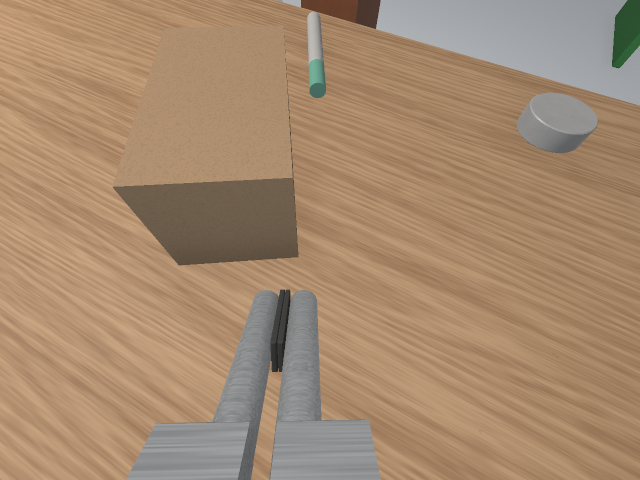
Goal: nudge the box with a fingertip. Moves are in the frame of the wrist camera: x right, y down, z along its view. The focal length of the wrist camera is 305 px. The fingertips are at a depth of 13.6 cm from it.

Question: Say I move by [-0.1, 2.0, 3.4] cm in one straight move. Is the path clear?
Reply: Yes.

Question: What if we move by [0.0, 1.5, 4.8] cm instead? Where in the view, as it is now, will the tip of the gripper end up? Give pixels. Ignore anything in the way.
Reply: [293, 310]
